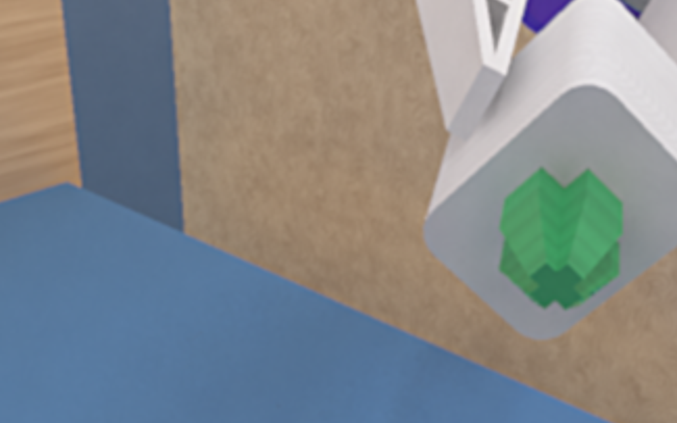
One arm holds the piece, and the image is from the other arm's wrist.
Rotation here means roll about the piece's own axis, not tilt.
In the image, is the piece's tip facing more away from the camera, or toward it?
toward

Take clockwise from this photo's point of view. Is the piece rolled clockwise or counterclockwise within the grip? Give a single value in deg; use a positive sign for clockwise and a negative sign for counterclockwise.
17

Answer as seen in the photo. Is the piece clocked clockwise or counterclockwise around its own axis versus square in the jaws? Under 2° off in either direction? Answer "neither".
clockwise

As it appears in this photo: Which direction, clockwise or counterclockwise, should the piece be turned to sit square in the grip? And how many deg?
17° counterclockwise
